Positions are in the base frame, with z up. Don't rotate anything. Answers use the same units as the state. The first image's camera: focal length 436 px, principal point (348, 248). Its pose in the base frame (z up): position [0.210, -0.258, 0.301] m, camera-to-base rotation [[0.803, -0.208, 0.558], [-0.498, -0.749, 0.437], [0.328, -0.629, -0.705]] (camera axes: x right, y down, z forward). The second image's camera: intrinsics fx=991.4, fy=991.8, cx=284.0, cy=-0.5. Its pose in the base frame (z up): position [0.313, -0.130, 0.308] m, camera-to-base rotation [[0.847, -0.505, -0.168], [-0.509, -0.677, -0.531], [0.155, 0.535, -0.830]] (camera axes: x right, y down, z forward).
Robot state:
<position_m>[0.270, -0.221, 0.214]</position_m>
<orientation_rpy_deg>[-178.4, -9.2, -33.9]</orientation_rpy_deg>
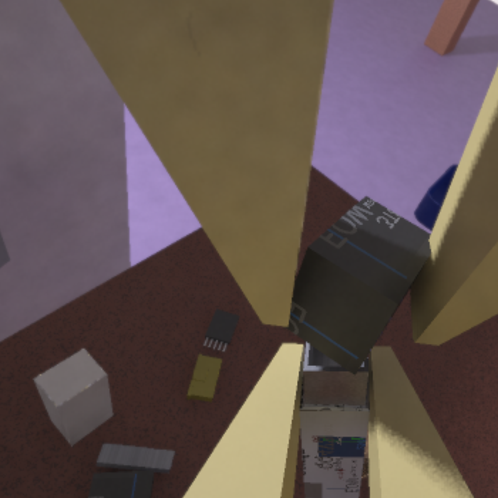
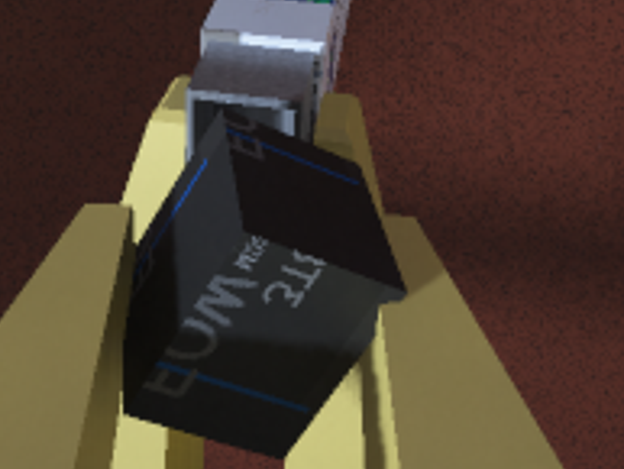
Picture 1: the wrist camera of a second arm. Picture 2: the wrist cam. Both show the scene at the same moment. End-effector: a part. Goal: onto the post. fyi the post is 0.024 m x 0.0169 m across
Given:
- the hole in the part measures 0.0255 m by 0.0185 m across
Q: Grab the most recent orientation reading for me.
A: [-178.4, -9.2, -33.9]

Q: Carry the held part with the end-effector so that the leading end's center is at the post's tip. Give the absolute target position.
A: [0.271, -0.222, 0.204]
